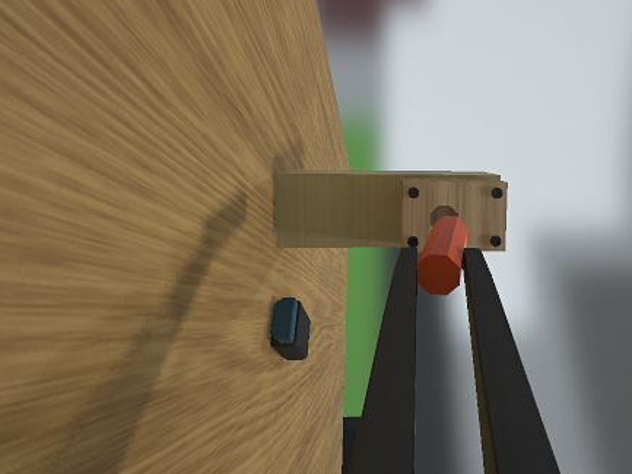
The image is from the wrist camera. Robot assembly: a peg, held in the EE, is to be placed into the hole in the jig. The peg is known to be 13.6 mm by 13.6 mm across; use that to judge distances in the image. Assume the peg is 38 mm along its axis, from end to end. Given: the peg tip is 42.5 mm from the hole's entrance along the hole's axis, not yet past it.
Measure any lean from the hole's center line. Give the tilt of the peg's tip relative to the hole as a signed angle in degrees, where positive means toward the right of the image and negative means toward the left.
+15°
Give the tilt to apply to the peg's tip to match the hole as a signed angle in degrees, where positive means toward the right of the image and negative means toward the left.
-15°
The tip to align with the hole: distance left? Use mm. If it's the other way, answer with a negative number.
-4.2
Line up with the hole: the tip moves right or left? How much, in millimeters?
Right, 4.2 mm
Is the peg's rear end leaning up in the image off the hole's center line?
No
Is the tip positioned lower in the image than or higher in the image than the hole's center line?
Higher
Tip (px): [450, 232]
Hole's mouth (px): [443, 219]
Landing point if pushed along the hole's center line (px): [435, 215]
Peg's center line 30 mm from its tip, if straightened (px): [466, 251]
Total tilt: 18 degrees
